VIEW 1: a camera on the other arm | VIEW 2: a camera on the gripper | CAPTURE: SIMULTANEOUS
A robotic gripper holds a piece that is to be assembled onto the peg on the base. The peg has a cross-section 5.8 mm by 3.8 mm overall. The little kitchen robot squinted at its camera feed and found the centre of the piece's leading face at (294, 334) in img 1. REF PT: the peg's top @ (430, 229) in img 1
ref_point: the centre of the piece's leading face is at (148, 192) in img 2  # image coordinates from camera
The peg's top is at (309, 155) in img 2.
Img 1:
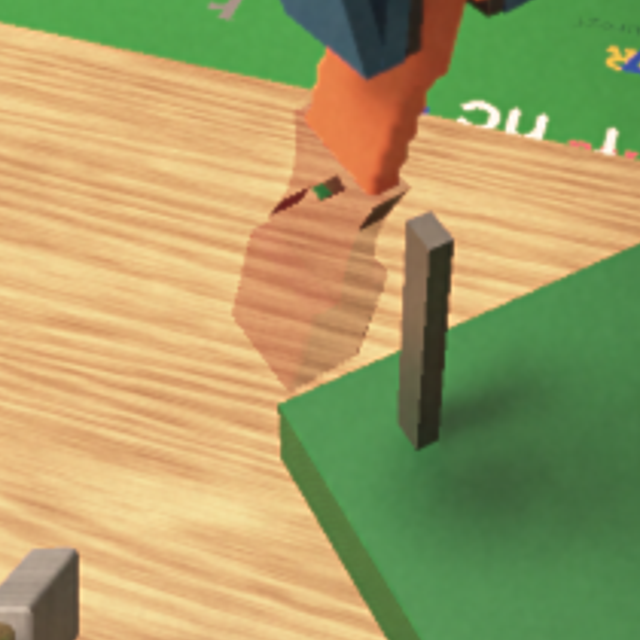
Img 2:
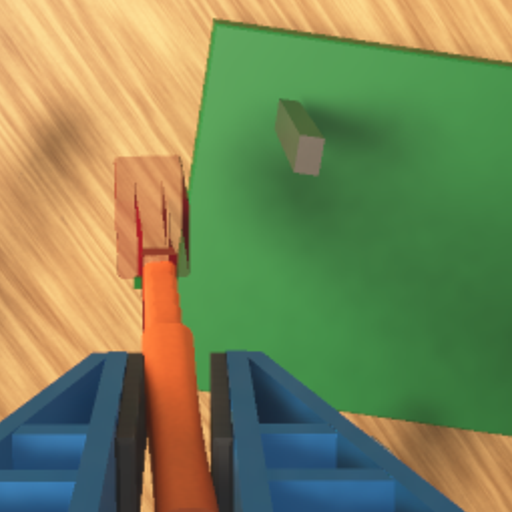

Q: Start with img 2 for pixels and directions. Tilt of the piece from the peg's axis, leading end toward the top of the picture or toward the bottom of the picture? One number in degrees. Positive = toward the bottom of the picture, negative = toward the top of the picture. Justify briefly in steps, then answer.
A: Leading end at (148, 192)
50 mm back along its center line: (167, 373)
If it were straight, that would be at (132, 284)
The difference has a component of 92.0 px toward the bottom of the picture
At about 8.61 px/mm, that's 92.0 / 8.61 = 10.7 mm
Its rear end leans asin(10.7 / 50) = 12° that way, so its leading end points toward the top of the picture
Answer: -12

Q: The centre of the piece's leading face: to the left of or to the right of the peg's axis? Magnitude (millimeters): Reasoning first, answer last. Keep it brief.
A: Leading end at (148, 192), peg at (309, 155)
Gap along the axis ≈ 2.5 mm
Pushed straight on, it lands at (148, 188)
Its miss has a component of 160.3 px to the left
Scale that way ≈ 6.58 px/mm
Offset = 160.3 / 6.58 = 24.4 mm
Answer: left, 24.4 mm

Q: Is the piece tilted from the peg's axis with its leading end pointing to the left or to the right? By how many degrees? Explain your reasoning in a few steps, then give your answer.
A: Leading end at (148, 192)
50 mm back along its center line: (167, 373)
If it were straight, that would be at (132, 284)
The difference has a component of 35.1 px to the right
At about 8.98 px/mm, that's 35.1 / 8.98 = 3.9 mm
Its rear end leans asin(3.9 / 50) = 4° that way, so its leading end points to the left
Answer: left, 4 degrees

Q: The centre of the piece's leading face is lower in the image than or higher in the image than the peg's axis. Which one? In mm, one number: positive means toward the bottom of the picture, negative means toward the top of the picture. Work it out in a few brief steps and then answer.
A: Leading end at (148, 192), peg at (309, 155)
Gap along the axis ≈ 2.5 mm
Pushed straight on, it lands at (148, 188)
Its miss has a component of 34.0 px toward the bottom of the picture
Scale that way ≈ 6.46 px/mm
Offset = 34.0 / 6.46 = 5.3 mm
Answer: 5.3

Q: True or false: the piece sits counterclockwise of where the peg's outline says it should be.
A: True.

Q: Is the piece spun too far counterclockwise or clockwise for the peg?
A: Counterclockwise
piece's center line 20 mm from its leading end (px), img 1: (326, 232)
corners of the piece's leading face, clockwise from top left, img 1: (229, 314), (300, 277), (360, 354), (289, 395)
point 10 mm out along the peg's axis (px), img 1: (433, 173)
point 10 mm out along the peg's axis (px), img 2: (316, 167)
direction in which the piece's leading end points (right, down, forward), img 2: [-0.06, -0.39, 0.92]
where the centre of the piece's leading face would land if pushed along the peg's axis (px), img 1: (295, 348)

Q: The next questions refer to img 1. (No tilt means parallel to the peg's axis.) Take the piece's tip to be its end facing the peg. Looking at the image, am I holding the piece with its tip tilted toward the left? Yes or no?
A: Yes

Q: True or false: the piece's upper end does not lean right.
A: false

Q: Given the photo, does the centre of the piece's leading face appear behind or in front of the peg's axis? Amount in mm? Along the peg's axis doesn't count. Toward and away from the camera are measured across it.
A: in front, 19.1 mm

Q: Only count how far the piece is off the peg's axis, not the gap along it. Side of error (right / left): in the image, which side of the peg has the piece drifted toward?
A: Left

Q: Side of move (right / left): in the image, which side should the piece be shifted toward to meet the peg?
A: Right
